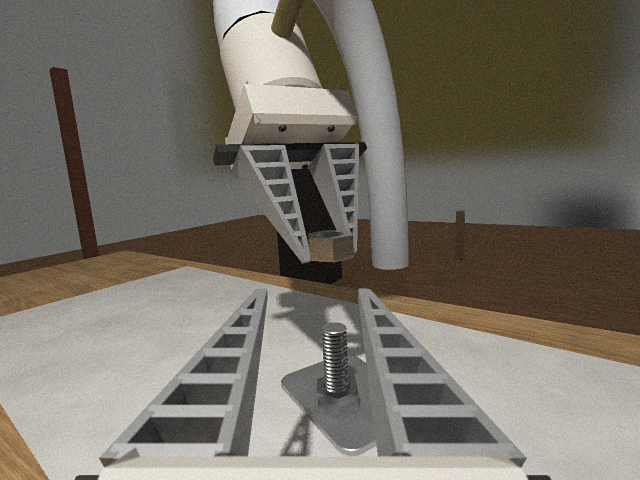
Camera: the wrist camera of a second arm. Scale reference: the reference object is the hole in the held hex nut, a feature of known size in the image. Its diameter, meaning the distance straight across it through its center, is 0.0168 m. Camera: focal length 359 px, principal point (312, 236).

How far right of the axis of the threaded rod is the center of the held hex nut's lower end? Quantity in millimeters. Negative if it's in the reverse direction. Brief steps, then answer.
Leading end at (330, 256), threaded rod at (334, 327)
Gap along the axis ≈ 45.8 mm
Pushed straight on, it lands at (334, 327)
Its miss has a component of 0.2 px right
Scale that way ≈ 1.6 px/mm
Offset = 0.2 / 1.6 = 0.1 mm
Answer: 0.1
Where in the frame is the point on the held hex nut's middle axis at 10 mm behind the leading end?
(330, 240)
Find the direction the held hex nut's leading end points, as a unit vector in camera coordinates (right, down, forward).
[0.05, 0.98, 0.19]
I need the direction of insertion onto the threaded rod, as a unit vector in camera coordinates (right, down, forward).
[0.06, 0.98, 0.19]
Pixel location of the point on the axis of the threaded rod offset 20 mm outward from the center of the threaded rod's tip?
(332, 296)
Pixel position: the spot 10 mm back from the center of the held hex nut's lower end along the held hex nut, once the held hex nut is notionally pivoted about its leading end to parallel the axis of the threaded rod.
(330, 240)
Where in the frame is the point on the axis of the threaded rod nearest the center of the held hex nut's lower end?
(330, 256)
